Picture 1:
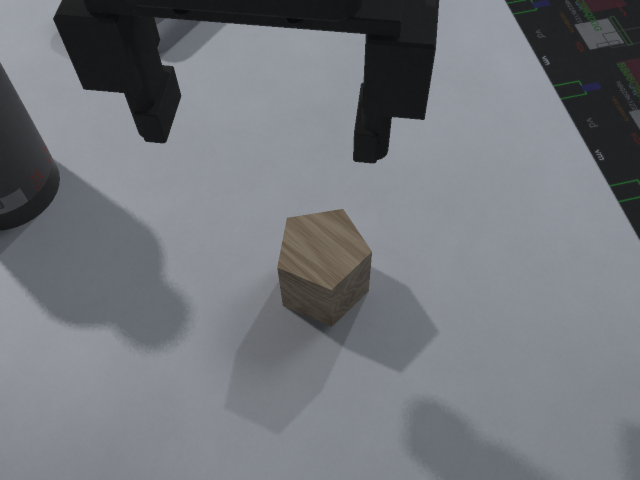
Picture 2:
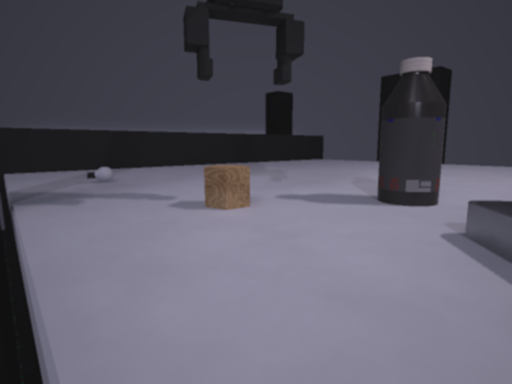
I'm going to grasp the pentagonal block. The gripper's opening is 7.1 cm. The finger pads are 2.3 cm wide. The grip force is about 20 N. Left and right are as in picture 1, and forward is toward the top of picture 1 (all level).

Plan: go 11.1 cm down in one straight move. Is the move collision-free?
No.
